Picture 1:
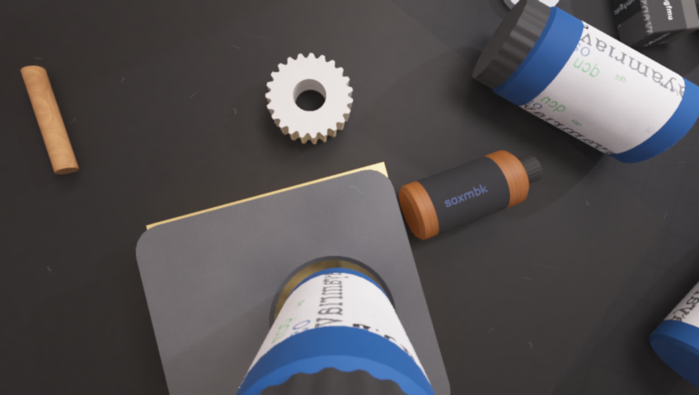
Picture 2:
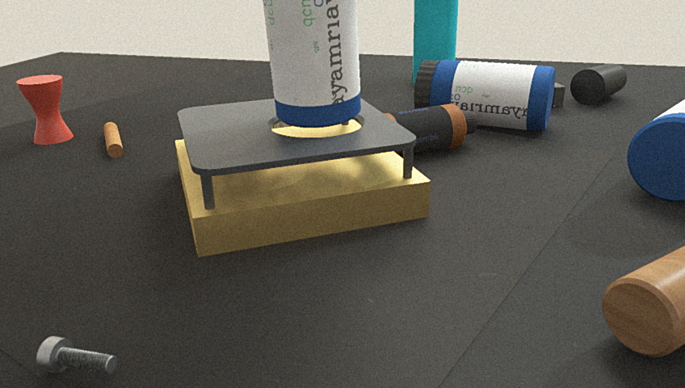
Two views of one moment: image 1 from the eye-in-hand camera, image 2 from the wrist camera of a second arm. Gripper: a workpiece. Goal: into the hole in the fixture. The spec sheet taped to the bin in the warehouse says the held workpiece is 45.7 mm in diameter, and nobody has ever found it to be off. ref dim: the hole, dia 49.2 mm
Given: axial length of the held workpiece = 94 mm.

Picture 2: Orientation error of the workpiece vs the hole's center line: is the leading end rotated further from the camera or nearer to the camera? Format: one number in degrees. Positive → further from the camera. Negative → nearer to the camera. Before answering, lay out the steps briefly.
If it were straight, the workpiece would be seen about 74° from end-on
It's seen about 71° from end-on
Its rear end leans 74 - 71 = 3° nearer to the camera, so its leading end points further from the camera
=> +3

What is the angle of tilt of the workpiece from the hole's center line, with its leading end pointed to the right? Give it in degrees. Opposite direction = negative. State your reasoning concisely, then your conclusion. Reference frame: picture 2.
Leading end at x=318, y=114
50 mm back along its center line: x=311, y=19
If it were straight, that would be at x=315, y=18
The difference has a component of 4.4 px to the left
At about 1.99 px/mm, that's 4.4 / 1.99 = 2.2 mm
Its rear end leans asin(2.2 / 50) = 3° that way, so its leading end points to the right
=> +3

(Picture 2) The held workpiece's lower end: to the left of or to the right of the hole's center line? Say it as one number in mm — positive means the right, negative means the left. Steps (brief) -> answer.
Leading end at x=318, y=114, hole at x=316, y=121
Gap along the axis ≈ 4.2 mm
Pushed straight in, it lands at x=319, y=121
Its miss has a component of 3.0 px to the right
Scale that way ≈ 1.84 px/mm
Offset = 3.0 / 1.84 = 1.6 mm
=> +1.6
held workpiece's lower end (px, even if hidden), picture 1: x=337, y=323
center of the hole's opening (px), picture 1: x=333, y=319
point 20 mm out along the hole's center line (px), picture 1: x=334, y=336
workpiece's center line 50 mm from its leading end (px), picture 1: x=336, y=391
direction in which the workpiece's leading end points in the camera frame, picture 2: [0.06, 0.89, 0.46]
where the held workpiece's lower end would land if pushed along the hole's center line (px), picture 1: x=337, y=320
